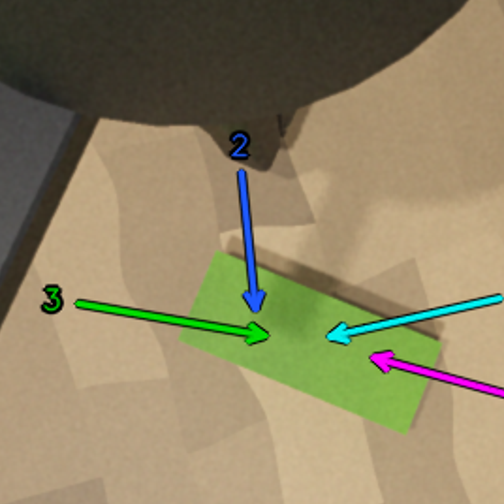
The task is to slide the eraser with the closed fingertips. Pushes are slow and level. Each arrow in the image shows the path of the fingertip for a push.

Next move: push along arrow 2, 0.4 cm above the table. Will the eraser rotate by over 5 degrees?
Yes
